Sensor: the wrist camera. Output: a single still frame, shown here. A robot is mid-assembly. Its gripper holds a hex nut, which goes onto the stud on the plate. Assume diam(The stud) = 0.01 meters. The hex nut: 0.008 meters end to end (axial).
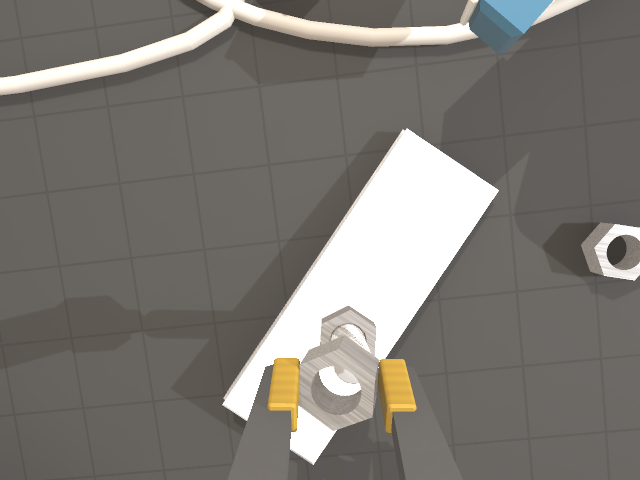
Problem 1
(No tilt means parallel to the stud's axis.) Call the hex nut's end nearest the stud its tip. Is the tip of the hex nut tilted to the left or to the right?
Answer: The tip is tilted to the right.
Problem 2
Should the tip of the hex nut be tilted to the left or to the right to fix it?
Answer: The tip should be tilted to the left.
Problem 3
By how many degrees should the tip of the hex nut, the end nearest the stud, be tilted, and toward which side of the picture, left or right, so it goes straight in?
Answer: 14° to the left
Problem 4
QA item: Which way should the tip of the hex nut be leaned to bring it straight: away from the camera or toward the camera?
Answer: The tip should be leaned 5° away from the camera.
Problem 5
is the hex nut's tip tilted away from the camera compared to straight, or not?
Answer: no
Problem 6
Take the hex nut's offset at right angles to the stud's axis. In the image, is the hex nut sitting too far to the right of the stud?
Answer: No
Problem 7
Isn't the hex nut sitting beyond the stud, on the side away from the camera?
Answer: No
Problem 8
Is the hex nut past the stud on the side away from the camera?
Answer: No
